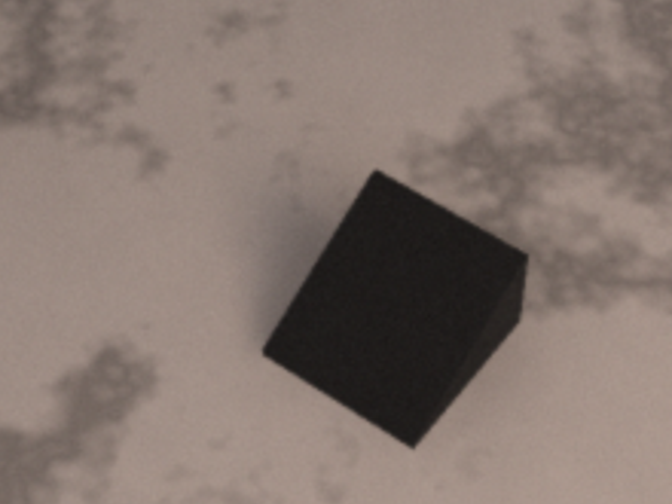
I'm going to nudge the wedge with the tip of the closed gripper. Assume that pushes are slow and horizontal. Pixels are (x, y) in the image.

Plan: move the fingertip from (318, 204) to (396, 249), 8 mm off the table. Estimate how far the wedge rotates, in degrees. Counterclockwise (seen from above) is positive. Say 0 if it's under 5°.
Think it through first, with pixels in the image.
In the image, it goes mostly right.
The center of mass is at (409, 298). Projected to the push's height, it's at (408, 307).
The push's line passes above the center of mass.
Pushing right, above the center of mass, turns it clockwise.
Answer: -9
